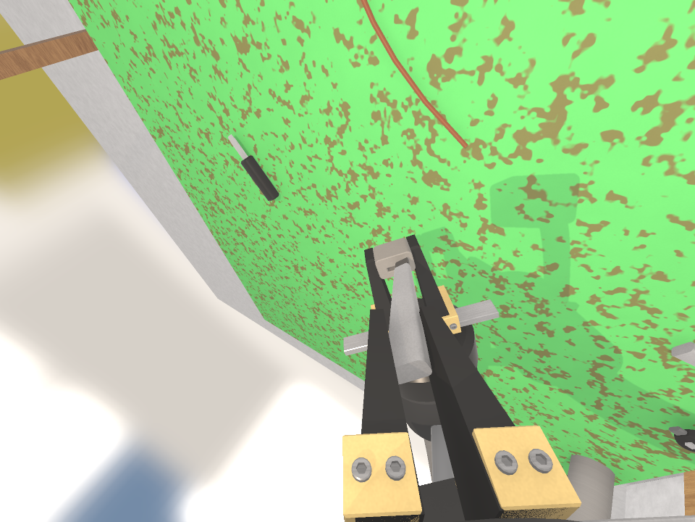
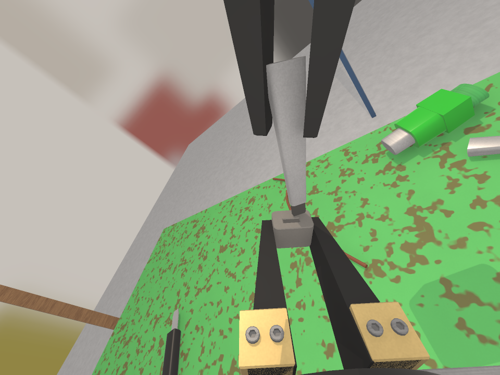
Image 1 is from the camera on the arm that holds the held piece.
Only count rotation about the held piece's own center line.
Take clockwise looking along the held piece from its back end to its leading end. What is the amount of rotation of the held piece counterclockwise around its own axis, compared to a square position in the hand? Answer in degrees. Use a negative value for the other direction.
+31

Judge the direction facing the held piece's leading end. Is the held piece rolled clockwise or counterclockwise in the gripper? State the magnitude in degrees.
clockwise, 31°

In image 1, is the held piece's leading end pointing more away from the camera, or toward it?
away

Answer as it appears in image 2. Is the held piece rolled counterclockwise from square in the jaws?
yes
